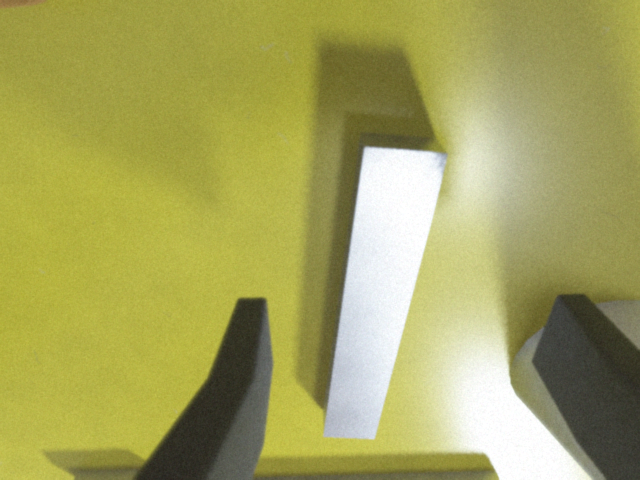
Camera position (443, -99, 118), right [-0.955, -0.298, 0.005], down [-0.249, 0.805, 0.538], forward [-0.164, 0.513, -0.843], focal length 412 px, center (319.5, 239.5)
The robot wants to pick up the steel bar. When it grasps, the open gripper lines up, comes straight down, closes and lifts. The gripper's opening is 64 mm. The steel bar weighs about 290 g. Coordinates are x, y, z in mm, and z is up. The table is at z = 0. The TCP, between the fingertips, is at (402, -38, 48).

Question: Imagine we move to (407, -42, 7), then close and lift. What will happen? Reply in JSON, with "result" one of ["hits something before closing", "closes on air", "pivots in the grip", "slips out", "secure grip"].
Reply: {"result": "secure grip"}

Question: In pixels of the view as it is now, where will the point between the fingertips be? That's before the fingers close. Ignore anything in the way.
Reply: (371, 225)
